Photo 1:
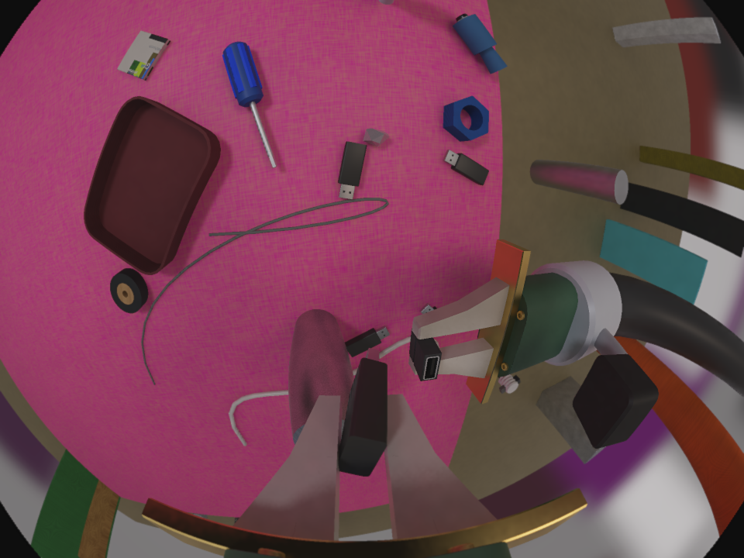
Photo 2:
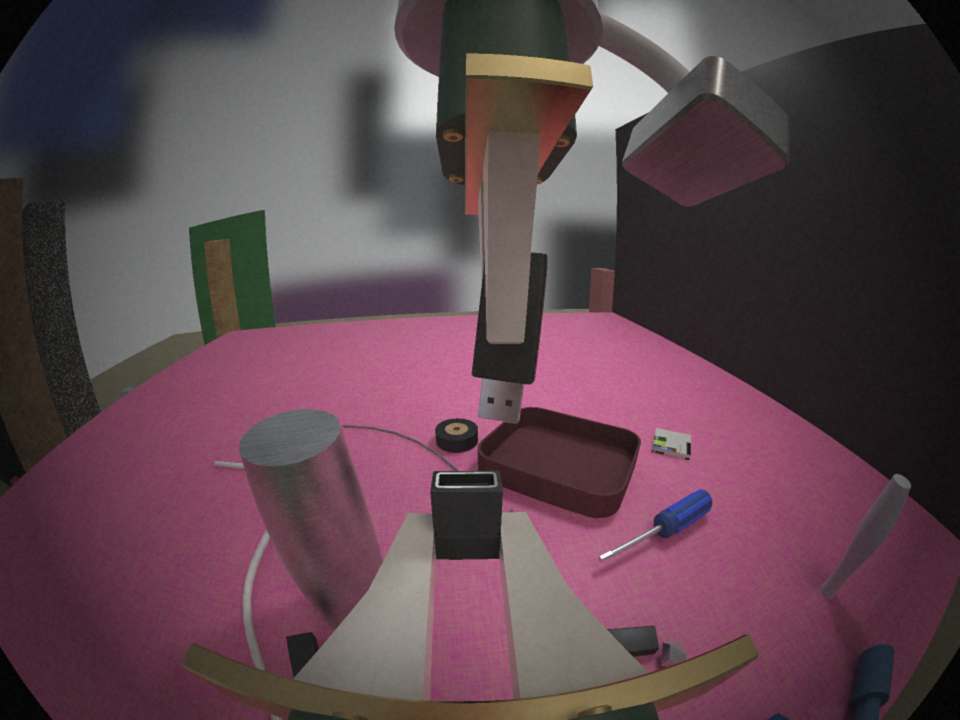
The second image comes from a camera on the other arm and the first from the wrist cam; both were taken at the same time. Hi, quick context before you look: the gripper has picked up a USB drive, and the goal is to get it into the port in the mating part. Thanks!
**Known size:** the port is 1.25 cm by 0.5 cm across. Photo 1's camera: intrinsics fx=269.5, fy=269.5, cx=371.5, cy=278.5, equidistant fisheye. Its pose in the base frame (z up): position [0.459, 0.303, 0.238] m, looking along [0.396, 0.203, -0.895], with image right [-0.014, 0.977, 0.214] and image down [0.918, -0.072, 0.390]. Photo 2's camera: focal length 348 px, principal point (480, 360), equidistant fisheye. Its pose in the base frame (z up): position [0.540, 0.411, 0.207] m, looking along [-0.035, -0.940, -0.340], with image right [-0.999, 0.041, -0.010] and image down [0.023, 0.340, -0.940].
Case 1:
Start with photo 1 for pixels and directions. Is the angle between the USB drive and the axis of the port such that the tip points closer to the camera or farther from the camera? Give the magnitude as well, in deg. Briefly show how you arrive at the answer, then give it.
Tip at (370, 360)
30 mm back along its center line: (364, 411)
If it were straight, that would be at (381, 418)
The difference has a component of 9.7 px closer to the camera
At about 1.97 px/mm, that's 9.7 / 1.97 = 4.9 mm
Its back end leans asin(4.9 / 30) = 9° that way, so its tip points farther from the camera
Answer: Farther, 9°

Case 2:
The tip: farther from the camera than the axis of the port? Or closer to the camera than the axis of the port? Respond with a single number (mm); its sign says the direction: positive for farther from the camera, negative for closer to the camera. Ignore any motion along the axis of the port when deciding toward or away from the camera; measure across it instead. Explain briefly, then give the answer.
Photo 1: tip at (370, 360), port at (431, 368)
Photo 2: tip at (498, 419), port at (466, 479)
Let g be the gap along the axis, d the offset away from photo 1's camera, and s the offset to the right in photo 1
s ≈ -23.5 mm
In photo 1 it looks -13.0 mm out along the axis: 0.72 g + 0.69 d + 0.09 s = -13.0
In photo 2 it looks 17.7 mm out along the axis: 0.82 g - 0.18 d - 0.54 s = 17.7
Solving: g = 2.2 mm, d = -18.0 mm
Answer: -18.0

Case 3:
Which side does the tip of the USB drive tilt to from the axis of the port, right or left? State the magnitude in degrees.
Right, 8°

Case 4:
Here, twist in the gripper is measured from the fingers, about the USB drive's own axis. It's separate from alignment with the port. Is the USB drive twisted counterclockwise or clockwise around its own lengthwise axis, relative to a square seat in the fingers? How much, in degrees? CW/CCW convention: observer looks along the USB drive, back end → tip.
Clockwise, 16°

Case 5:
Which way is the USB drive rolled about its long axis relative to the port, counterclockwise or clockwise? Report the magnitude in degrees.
Clockwise, 16°
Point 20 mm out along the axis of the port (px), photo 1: (446, 399)
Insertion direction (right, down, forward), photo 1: [-0.13, -0.38, 0.92]
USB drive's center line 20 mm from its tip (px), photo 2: (506, 352)
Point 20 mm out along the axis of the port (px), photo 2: (465, 397)
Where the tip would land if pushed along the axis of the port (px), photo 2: (498, 425)
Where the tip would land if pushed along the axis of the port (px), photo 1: (369, 357)

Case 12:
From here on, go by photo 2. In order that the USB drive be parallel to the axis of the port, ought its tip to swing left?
No

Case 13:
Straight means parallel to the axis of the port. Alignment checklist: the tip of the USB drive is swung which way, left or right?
left

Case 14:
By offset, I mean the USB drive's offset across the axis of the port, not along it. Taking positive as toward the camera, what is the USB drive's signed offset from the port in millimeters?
-28.5 mm

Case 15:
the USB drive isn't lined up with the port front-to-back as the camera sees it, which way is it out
back, away from the camera
